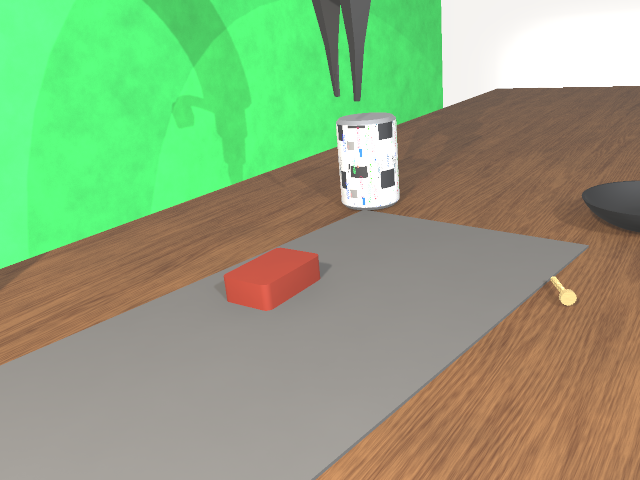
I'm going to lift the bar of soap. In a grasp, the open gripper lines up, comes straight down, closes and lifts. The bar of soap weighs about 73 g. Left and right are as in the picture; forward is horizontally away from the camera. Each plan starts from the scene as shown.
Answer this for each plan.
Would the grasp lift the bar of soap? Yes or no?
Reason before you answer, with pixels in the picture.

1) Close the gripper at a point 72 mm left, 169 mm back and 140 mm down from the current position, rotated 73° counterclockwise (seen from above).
Open fingertips: (248, 297) and (314, 292)
Their height above the table: 6 mm
Way in: a finger hits the bar of soap at (246, 278).
Answer: No

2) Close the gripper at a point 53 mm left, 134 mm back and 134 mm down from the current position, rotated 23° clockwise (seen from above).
Open fingertips: (300, 283) and (308, 260)
Their height above the table: 12 mm
Way in: clear.
The fingers overlap it by 11 mm from their tips.
They meet a corner or a slope.
That's too steep for friction to hold.
Answer: No
